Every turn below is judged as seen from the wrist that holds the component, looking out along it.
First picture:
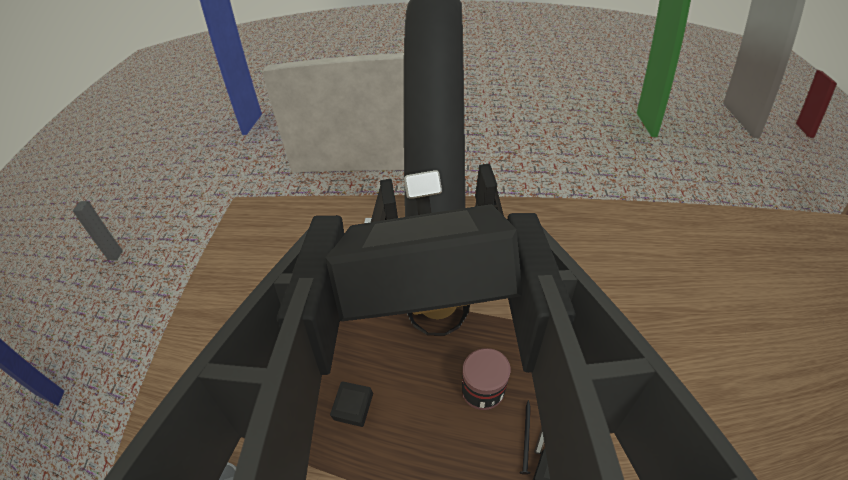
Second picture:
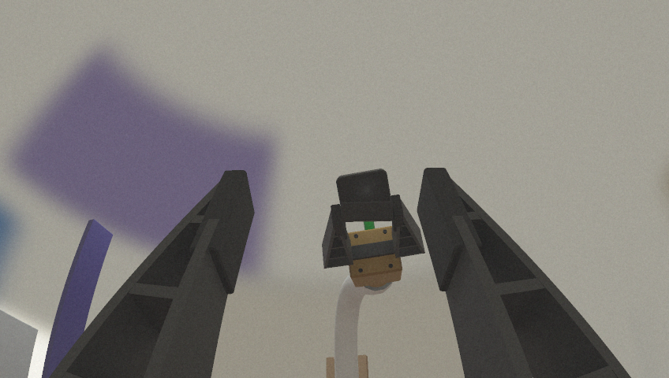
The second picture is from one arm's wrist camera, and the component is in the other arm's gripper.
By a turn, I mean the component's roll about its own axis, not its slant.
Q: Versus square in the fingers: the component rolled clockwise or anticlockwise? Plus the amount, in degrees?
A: Anticlockwise, 8 deg
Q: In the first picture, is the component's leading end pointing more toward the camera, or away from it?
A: Away
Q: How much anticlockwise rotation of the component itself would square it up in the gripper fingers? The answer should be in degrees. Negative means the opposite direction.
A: -8
